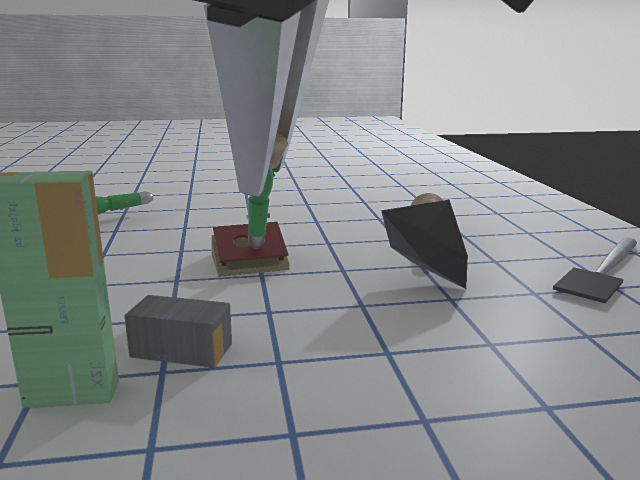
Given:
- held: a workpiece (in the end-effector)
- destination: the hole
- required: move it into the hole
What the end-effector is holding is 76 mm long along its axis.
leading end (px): (256, 246)
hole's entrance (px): (243, 240)
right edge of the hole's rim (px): (252, 241)
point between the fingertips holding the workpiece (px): (261, 180)
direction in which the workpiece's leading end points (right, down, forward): [-0.12, 0.80, 0.59]
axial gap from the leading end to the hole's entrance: 1.5 mm
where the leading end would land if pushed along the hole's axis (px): (255, 247)

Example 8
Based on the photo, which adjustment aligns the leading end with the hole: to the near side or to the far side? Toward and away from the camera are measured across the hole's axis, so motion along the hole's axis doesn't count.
far side
